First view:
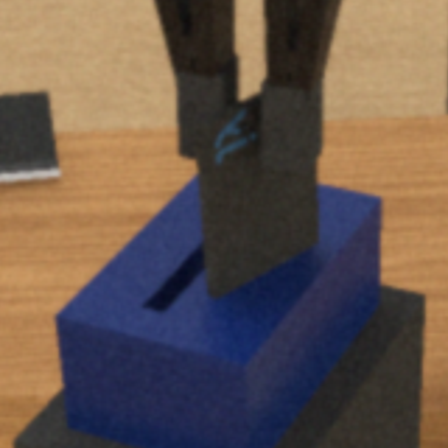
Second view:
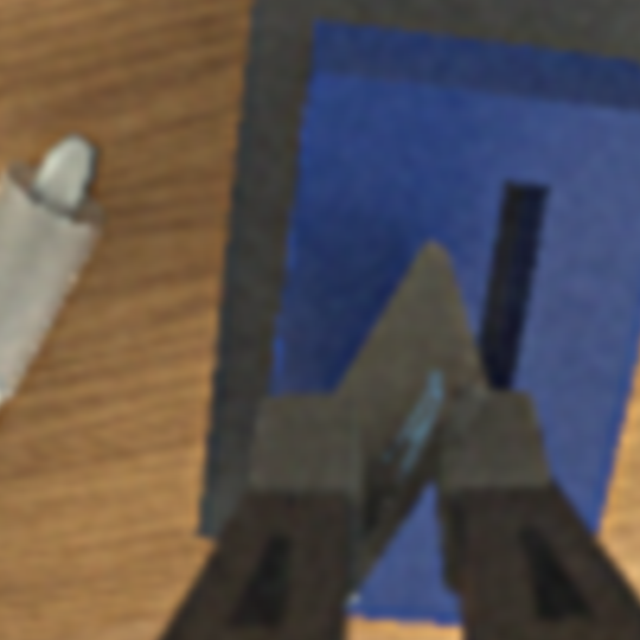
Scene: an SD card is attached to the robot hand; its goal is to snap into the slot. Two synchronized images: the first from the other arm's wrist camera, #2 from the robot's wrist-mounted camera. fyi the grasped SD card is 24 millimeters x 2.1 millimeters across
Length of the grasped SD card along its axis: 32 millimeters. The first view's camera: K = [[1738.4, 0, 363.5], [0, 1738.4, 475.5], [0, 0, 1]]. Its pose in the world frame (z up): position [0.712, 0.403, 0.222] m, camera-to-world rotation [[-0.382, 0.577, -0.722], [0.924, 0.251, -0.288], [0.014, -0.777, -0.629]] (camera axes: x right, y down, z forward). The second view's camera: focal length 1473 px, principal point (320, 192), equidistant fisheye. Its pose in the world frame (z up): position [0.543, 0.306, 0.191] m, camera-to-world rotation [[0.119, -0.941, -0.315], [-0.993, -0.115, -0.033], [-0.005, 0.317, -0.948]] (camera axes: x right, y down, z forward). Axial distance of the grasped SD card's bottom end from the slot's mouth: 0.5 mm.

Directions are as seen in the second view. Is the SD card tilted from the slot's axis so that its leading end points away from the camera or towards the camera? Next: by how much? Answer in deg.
Away, 1°

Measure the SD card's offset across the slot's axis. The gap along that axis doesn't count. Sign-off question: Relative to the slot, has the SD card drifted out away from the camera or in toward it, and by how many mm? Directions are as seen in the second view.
Out away from the camera, 1.0 mm

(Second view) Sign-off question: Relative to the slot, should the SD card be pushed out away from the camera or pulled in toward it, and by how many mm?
In toward the camera, 1.0 mm

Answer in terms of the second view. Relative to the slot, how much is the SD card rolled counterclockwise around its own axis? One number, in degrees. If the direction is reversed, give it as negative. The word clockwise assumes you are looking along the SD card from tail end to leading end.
-22

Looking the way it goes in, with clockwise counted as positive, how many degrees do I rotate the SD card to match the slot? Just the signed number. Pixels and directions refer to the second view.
-22

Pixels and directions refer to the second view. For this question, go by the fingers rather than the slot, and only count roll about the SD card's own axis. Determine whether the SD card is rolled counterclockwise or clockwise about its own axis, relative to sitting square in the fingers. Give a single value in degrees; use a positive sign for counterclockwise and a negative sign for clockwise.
-30

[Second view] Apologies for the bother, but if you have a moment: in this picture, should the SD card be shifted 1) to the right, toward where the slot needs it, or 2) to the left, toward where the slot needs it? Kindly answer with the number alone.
1

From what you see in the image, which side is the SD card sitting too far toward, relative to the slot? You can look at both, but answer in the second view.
The left

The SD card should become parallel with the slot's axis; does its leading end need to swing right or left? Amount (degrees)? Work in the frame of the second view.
Right, 1°

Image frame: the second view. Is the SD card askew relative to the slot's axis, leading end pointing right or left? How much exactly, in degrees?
Left, 1°

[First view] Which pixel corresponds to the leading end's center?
(264, 269)

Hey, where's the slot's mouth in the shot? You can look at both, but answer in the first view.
(189, 270)

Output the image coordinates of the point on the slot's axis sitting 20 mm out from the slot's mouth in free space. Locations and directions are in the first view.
(183, 165)

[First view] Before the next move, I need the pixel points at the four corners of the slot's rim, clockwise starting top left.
(212, 230), (234, 236), (164, 312), (140, 307)

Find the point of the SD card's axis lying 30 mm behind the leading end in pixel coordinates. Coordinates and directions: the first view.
(255, 108)

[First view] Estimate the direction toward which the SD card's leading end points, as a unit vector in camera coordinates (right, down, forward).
[0.01, 0.77, 0.64]

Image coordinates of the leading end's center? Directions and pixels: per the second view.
(373, 349)

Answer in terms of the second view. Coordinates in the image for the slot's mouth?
(504, 313)

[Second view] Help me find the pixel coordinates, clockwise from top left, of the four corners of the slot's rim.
(504, 179), (550, 185), (503, 437), (460, 433)

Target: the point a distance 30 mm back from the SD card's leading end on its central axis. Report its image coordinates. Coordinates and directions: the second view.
(392, 503)

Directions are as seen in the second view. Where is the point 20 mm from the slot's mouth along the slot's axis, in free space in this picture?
(531, 409)

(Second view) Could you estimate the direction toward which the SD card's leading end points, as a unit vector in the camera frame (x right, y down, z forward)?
[-0.02, -0.29, 0.96]

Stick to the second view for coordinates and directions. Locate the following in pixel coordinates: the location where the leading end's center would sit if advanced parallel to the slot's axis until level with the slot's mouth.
(373, 346)

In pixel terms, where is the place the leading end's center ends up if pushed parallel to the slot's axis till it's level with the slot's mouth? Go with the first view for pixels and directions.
(264, 271)
